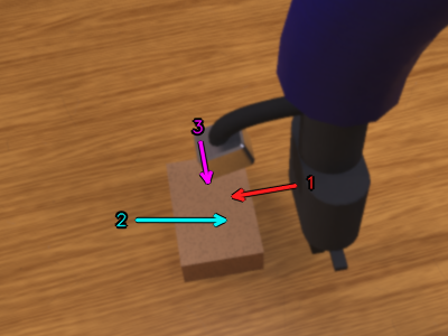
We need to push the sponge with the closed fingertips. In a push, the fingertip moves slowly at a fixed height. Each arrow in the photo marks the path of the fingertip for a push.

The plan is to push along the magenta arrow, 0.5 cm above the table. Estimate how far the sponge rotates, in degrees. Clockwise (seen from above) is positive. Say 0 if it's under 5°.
0
